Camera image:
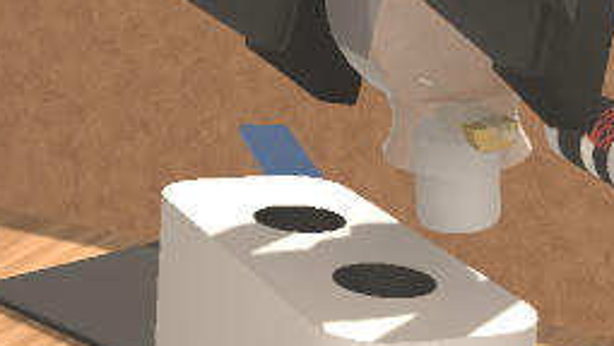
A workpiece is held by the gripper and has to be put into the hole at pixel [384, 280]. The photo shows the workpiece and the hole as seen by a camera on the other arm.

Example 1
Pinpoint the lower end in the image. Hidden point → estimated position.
[458, 217]
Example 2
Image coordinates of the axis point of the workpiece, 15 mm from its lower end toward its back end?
[455, 126]
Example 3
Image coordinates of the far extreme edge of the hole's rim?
[387, 263]
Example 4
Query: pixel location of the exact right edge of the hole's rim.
[437, 285]
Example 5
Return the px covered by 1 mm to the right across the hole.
7.3
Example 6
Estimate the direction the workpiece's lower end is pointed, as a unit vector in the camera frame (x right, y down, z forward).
[0.08, 0.93, 0.36]
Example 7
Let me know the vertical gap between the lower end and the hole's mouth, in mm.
2 mm
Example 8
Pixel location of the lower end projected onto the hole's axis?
[385, 269]
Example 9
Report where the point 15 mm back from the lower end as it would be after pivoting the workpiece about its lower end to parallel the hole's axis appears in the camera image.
[468, 122]
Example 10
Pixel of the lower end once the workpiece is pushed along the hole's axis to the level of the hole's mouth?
[457, 227]
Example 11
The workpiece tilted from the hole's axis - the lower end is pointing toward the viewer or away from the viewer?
Away
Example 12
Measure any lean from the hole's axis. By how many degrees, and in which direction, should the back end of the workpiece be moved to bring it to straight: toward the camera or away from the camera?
7.3°, away from the camera
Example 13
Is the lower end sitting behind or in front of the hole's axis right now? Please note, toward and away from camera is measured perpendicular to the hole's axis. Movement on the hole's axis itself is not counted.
Behind
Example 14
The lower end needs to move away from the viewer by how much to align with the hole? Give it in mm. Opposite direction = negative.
-29
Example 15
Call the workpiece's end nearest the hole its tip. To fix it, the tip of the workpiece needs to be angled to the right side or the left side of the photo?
It needs to be angled to the left side.
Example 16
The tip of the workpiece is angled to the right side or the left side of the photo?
It is angled to the right side.
